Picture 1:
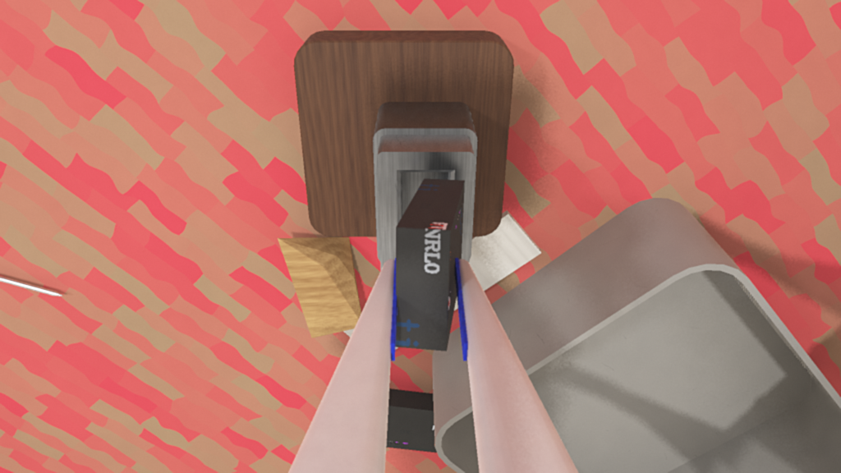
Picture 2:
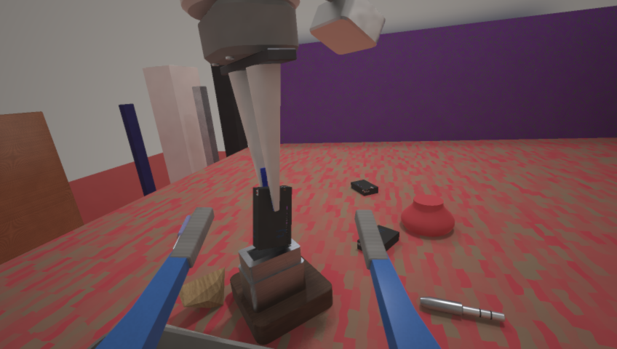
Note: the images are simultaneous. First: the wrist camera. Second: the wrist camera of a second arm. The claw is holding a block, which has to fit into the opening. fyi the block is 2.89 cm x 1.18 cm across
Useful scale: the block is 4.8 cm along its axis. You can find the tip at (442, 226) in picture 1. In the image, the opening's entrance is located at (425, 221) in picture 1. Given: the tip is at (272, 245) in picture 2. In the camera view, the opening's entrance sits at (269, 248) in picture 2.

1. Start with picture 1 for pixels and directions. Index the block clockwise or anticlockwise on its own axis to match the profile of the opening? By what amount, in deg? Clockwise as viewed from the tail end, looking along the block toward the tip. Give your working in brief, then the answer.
Across its tip, its midline runs from (423, 225) to (462, 228)
Matched to the opening, that would run from (423, 225) to (462, 228)
So it's rolled about 0°
Final answer: 0 deg

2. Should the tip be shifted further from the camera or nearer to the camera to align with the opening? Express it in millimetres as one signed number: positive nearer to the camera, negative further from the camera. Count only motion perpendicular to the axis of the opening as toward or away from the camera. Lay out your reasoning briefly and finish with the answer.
Picture 1: tip at (442, 226), opening at (425, 221)
Picture 2: tip at (272, 245), opening at (269, 248)
Let g be the gap along the axis, d the offset away from picture 1's camera, and s the offset to the right in picture 1
s ≈ 5.2 mm
In picture 1 it looks 1.7 mm out along the axis: 0.47 g + 0.88 d - 0.03 s = 1.7
In picture 2 it looks 2.4 mm out along the axis: 0.84 g - 0.22 d - 0.49 s = 2.4
Solving: g = 5.7 mm, d = -0.9 mm
Final answer: -0.9

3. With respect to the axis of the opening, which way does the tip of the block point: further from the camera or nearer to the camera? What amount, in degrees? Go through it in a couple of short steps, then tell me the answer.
If it were straight, the block would be seen about 29° from end-on
It's seen about 18° from end-on
Its tail end leans 29 - 18 = 11° nearer to the camera, so its tip points further from the camera
Final answer: further, 11 deg

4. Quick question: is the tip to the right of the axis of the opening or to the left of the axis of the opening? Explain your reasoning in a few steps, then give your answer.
Tip at (442, 226), opening at (425, 221)
Gap along the axis ≈ 5.6 mm
Pushed straight in, it lands at (442, 218)
Its miss has a component of 17.1 px to the right
Scale that way ≈ 3.28 px/mm
Offset = 17.1 / 3.28 = 5.2 mm
Final answer: right
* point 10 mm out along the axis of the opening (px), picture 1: (425, 237)
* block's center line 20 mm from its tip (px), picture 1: (435, 249)
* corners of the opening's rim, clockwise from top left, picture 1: (400, 173), (451, 173), (448, 265), (401, 265)
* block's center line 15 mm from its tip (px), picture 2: (272, 227)
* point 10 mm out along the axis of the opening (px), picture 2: (267, 238)
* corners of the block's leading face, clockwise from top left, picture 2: (252, 245), (284, 240), (291, 244), (258, 250)
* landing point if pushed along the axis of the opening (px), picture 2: (273, 250)
